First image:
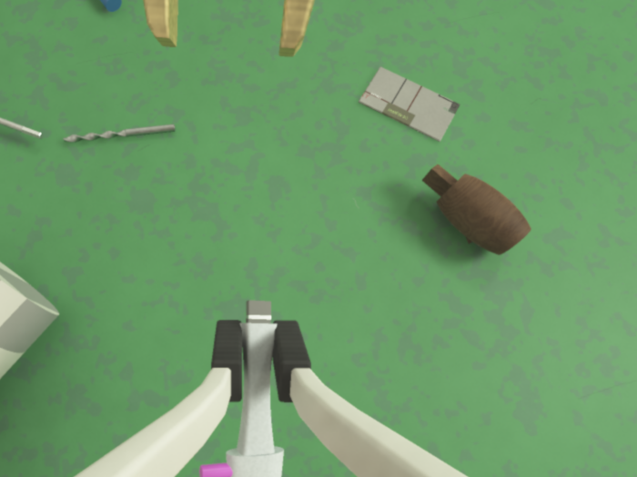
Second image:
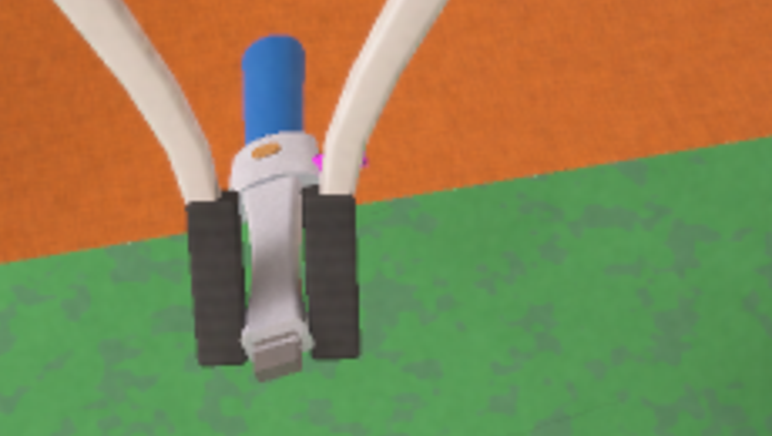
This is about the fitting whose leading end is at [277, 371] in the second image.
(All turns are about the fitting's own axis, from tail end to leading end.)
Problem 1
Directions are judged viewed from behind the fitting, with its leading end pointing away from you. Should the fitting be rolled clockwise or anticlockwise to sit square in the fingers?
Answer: anticlockwise
